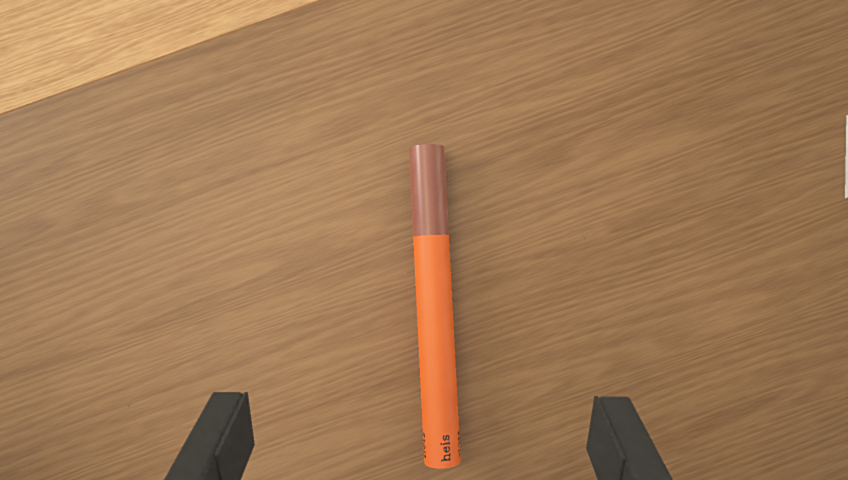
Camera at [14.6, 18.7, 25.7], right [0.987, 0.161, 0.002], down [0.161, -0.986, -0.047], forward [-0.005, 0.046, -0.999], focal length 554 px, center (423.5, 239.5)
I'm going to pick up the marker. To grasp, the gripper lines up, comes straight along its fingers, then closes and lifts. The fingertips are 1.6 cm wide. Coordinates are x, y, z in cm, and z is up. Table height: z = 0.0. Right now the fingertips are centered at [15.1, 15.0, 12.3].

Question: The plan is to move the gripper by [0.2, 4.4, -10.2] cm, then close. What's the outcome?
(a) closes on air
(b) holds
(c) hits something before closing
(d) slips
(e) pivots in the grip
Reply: a

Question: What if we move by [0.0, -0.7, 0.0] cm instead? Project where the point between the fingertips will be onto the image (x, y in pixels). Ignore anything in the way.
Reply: [416, 448]

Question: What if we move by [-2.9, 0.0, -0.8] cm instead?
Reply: [309, 393]
